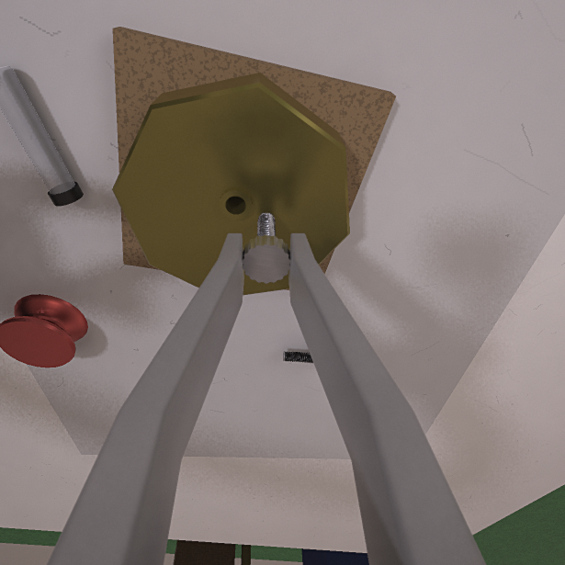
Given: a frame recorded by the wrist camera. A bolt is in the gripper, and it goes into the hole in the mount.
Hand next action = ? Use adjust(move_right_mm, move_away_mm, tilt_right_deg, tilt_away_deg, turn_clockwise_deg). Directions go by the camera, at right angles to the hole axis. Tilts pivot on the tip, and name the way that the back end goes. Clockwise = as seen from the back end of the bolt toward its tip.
adjust(-14.5, -5.6, 0, 0, 0)
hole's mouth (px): (235, 205)
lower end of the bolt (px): (266, 219)
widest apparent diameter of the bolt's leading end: 17 px
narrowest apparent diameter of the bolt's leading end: 14 px
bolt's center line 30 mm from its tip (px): (266, 258)
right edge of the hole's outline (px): (246, 206)
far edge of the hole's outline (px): (235, 214)
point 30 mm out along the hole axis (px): (230, 242)
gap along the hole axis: 0.11 cm
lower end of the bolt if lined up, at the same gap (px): (235, 206)
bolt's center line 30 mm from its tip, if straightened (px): (266, 258)
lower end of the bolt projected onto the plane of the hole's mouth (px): (266, 218)
